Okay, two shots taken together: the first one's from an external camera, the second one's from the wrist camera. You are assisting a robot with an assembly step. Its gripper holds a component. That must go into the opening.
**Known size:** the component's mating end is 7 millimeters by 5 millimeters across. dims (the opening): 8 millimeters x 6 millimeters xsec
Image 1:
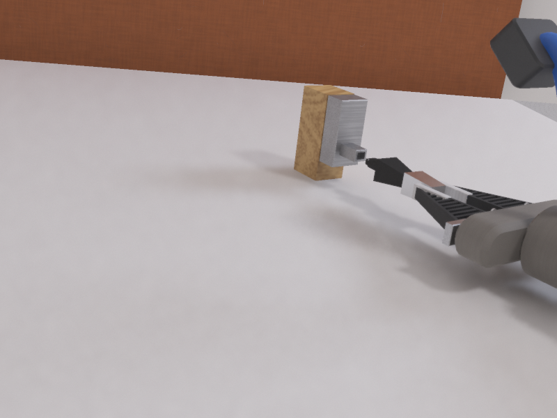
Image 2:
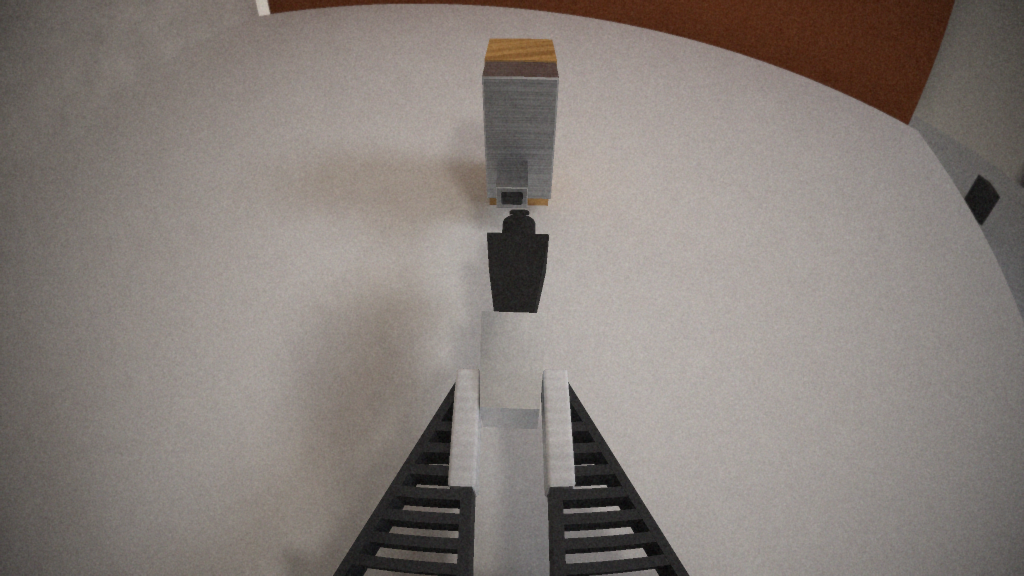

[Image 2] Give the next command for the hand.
Shift the component 2.9 mm to the left and 2.3 mm toward the viewer. Then guide it straight in.
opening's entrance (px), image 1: [361, 155]
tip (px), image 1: [368, 160]
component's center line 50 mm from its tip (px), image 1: [410, 181]
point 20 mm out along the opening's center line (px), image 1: [377, 163]
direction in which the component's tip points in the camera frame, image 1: [-0.54, -0.36, 0.76]
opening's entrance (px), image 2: [511, 198]
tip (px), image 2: [519, 213]
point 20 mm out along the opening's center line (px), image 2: [510, 234]
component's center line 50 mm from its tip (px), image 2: [514, 327]
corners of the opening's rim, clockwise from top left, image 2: [501, 191], [522, 192], [522, 204], [501, 204]
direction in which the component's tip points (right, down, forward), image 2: [0.04, -0.76, 0.64]
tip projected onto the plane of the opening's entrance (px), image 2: [519, 203]
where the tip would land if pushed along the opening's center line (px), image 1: [363, 158]
